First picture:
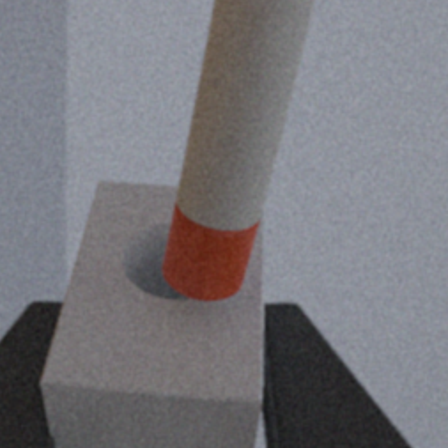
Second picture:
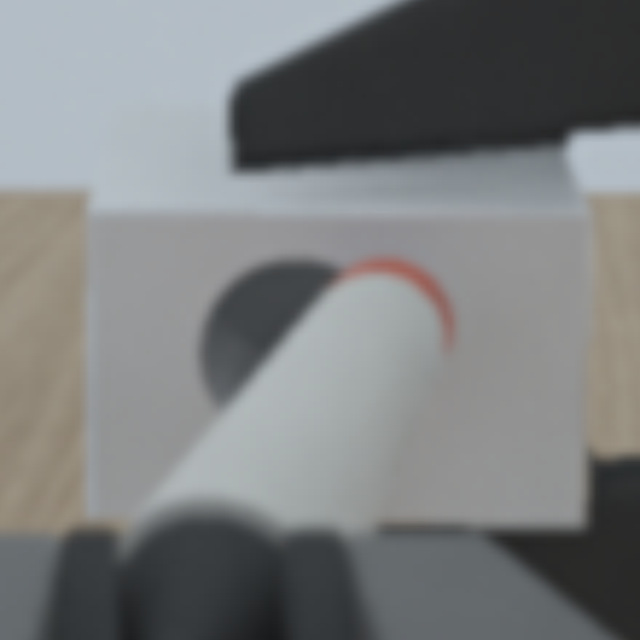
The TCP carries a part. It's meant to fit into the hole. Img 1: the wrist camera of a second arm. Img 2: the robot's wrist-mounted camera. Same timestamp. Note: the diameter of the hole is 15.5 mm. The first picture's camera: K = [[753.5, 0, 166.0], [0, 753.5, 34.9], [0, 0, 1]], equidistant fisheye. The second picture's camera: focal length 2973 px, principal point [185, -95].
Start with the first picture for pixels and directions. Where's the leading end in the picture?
[201, 279]
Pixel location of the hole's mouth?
[178, 259]
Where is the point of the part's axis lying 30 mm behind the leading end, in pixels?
[251, 63]
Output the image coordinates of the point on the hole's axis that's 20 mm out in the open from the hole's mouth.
[180, 138]
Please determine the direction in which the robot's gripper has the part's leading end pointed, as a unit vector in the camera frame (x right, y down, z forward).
[-0.16, 0.92, 0.35]
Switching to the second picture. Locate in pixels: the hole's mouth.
[296, 354]
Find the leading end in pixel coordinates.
[387, 323]
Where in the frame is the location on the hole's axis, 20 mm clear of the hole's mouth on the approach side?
[298, 431]
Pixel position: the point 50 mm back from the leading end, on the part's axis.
[326, 424]
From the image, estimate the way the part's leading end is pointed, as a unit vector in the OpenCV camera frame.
[0.14, 0.02, 0.99]
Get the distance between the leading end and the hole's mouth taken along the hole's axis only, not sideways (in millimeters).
3.3 mm
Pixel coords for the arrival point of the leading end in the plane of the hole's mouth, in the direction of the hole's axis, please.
[386, 312]
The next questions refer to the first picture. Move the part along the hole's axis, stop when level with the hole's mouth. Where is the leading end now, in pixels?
[200, 297]
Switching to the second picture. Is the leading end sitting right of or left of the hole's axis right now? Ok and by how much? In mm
right, 7.3 mm
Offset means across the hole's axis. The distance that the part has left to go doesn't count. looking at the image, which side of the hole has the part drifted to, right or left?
right
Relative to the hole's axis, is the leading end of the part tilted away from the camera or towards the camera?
away
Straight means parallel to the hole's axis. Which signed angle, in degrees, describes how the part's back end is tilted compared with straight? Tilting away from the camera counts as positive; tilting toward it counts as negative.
-8.8°
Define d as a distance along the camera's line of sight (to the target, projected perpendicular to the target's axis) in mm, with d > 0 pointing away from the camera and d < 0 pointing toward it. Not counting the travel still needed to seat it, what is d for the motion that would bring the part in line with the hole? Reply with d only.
2.8
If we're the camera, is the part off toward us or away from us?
toward us
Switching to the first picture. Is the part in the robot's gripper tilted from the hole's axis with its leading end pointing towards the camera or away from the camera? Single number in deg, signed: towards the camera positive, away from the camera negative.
6.0
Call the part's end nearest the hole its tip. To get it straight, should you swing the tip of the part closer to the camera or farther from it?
farther
